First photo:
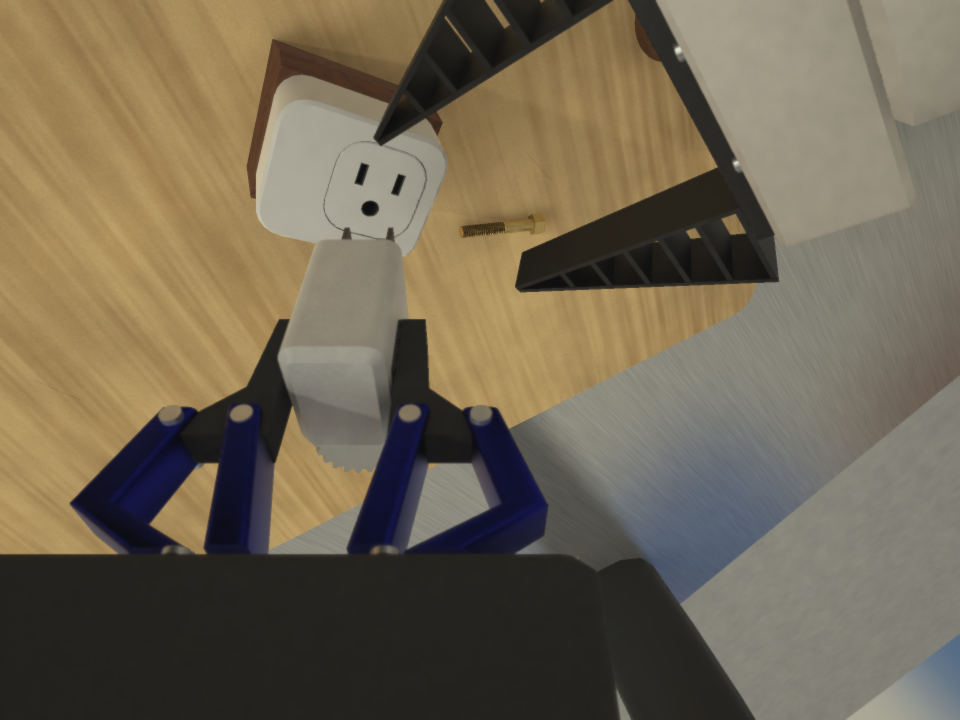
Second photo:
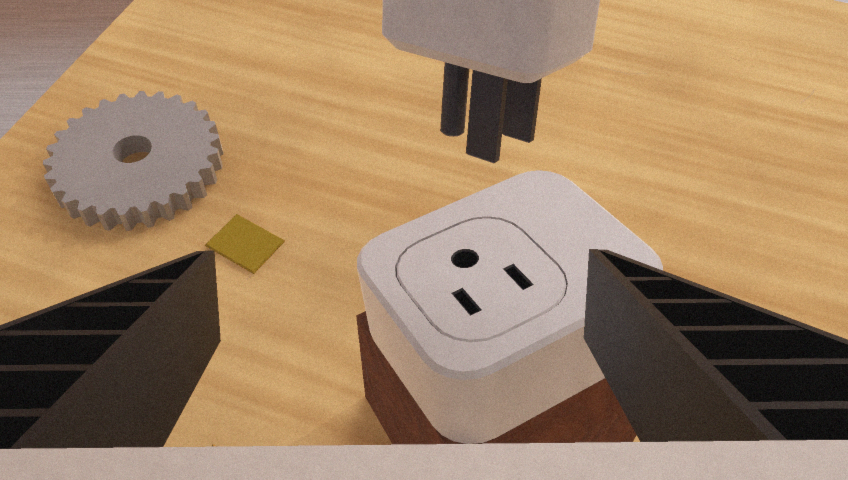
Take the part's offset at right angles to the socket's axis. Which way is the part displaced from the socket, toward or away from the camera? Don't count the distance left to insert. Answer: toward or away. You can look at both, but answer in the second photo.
away
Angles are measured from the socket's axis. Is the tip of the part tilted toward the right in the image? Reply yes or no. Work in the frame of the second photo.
no
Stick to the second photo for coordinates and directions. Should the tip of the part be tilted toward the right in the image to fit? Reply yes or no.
yes
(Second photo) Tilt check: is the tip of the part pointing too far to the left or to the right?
left
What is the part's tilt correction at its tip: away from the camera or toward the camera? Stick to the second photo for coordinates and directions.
The tip needs 13° away from the camera.
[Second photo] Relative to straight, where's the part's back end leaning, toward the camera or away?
It's leaning away from the camera.
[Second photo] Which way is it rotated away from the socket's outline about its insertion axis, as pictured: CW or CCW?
CCW
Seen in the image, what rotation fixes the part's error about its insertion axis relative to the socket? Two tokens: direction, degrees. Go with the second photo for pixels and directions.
clockwise 25
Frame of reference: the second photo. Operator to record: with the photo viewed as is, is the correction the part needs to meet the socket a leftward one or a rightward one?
Leftward
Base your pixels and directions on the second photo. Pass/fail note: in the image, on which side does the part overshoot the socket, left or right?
Right
